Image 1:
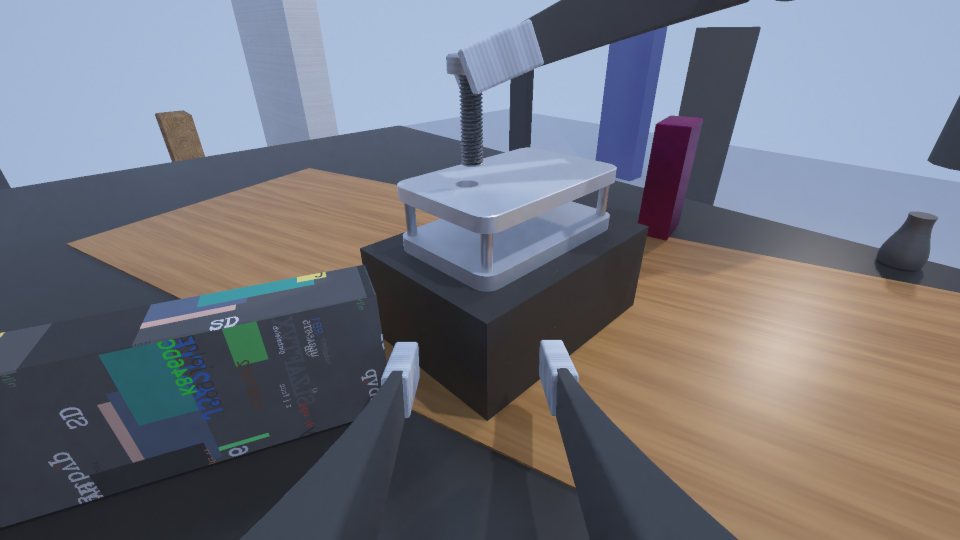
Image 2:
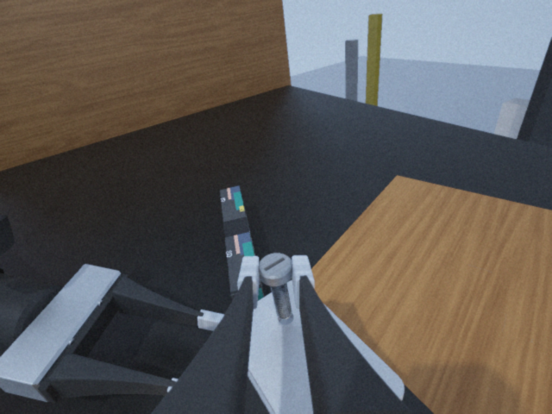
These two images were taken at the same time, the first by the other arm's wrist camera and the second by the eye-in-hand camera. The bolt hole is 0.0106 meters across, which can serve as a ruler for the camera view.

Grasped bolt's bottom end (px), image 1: (472, 164)
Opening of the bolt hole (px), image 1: (466, 183)
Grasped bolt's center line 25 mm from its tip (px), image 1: (471, 104)
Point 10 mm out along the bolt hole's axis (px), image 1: (466, 161)
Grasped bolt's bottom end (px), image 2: (284, 313)
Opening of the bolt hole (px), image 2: (285, 317)
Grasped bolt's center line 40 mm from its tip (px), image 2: (275, 269)
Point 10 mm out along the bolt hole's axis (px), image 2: (283, 308)
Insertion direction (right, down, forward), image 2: [0.14, 0.81, 0.57]
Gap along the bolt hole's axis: 9 mm
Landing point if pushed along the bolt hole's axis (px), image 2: (286, 321)
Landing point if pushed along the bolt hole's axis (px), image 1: (472, 183)
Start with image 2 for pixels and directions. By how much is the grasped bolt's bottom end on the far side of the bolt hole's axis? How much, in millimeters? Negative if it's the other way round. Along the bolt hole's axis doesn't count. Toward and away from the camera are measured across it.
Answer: -3
